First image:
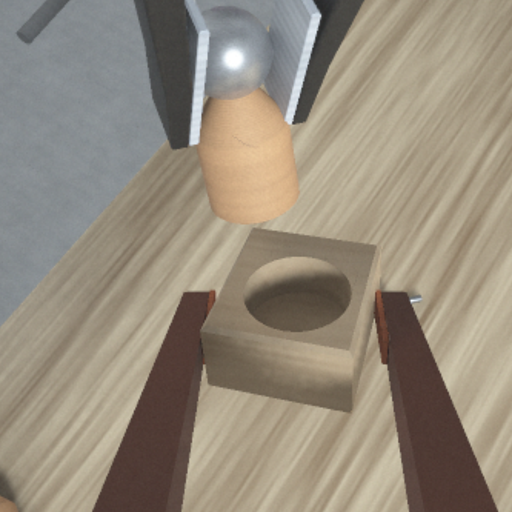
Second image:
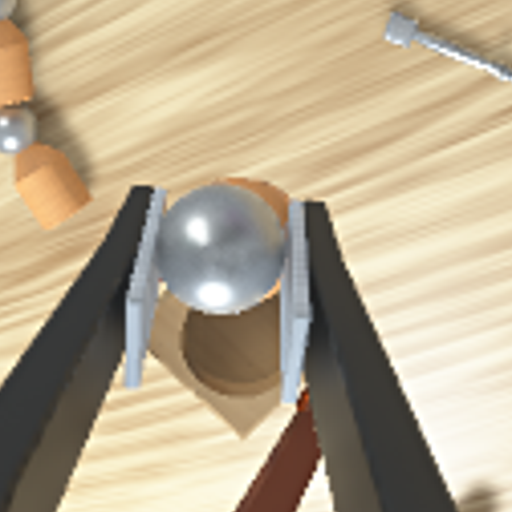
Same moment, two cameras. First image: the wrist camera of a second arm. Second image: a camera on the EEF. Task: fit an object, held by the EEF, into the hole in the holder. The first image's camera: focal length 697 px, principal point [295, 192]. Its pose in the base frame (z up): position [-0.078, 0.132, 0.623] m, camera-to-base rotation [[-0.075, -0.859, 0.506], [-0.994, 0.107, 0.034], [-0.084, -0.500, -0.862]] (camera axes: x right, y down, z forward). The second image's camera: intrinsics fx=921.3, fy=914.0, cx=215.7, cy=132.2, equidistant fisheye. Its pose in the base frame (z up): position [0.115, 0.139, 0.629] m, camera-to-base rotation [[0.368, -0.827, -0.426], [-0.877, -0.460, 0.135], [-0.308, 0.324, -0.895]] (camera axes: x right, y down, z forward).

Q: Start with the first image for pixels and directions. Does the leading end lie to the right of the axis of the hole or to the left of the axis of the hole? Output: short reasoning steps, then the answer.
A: Leading end at [255, 197], hole at [297, 291]
Gap along the axis ≈ 13.1 mm
Pushed straight in, it lands at [257, 235]
Its miss has a component of 36.1 px to the left
Scale that way ≈ 3.75 px/mm
Offset = 36.1 / 3.75 = 9.6 mm
Answer: left
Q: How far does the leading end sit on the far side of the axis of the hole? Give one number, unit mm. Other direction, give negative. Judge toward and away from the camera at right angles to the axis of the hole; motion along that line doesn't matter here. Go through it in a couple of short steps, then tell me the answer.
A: The first image: leading end at [255, 197], hole at [297, 291]
The second image: leading end at [247, 235], hole at [240, 340]
Let g be the gap along the axis, d the offset away from the first image's camera, and s the offset to the right in the first image
s ≈ -9.6 mm
In the first image it looks 25.6 mm out along the axis: 0.73 g + 0.68 d + 0.03 s = 25.6
In the second image it looks -22.3 mm out along the axis: 0.21 g - 0.93 d + 0.31 s = -22.3
Solving: g = 13.3 mm, d = 23.8 mm
Answer: 23.8
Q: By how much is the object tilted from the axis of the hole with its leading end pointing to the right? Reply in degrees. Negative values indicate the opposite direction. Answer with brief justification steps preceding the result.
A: Leading end at [255, 197]
50 mm back along its center line: [220, 20]
If it were straight, that would be at [241, 19]
The difference has a component of 21.5 px to the left
At about 4.38 px/mm, that's 21.5 / 4.38 = 4.9 mm
Its tail end leans asin(4.9 / 50) = 6° that way, so its leading end points to the right
Answer: 6
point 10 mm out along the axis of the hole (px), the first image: [296, 261]
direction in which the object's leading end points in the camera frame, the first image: [0.13, 0.81, 0.57]
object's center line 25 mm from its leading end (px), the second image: [233, 242]
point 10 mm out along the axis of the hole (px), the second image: [239, 350]
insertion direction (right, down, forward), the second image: [0.06, 0.01, 1.00]
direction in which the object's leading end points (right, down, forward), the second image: [0.14, 0.06, 0.99]
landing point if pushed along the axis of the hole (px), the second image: [249, 230]
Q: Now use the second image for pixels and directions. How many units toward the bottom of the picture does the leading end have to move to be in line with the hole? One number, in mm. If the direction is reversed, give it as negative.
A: 25.7
